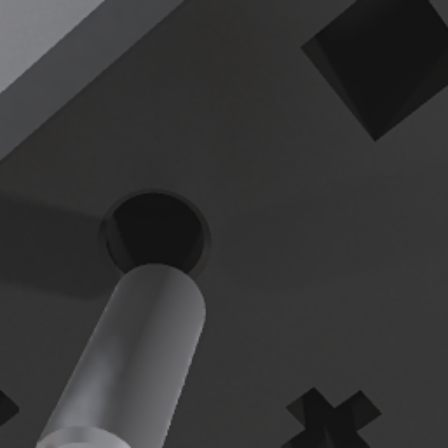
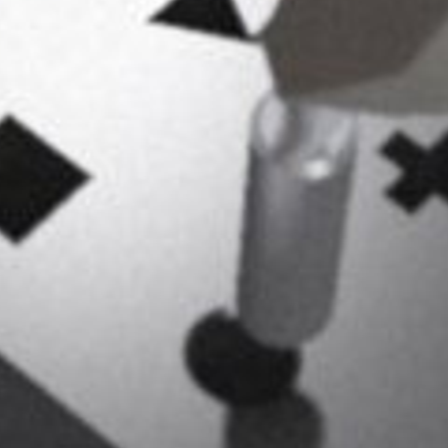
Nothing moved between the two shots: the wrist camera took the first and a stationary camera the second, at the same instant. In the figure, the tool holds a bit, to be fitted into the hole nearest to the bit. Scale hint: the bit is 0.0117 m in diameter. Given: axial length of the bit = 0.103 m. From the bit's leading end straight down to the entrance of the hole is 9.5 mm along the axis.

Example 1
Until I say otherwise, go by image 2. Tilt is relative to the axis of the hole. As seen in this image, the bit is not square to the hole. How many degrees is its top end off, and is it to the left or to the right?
2 degrees, to the left
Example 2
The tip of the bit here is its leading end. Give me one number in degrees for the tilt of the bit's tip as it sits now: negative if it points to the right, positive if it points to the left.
-2°
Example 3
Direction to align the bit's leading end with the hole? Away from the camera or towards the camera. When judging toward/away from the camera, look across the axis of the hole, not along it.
Towards
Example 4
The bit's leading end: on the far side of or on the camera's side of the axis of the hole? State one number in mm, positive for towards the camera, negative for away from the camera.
-2
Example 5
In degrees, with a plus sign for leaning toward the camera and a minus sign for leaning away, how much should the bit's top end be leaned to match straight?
-9°
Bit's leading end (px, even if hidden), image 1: [160, 305]
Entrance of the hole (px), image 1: [154, 242]
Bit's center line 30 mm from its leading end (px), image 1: [116, 411]
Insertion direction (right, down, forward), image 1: [-0.06, -0.61, 0.79]
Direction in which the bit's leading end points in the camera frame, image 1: [0.08, -0.53, 0.85]
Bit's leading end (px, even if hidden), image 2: [283, 304]
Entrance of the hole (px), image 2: [242, 355]
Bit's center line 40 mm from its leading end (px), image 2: [301, 150]
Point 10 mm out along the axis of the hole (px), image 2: [251, 310]
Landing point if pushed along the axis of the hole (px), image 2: [274, 347]
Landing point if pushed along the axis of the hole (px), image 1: [161, 271]
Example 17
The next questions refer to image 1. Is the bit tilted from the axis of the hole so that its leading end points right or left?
Right
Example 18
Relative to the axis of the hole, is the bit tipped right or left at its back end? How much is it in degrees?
Left, 8 deg
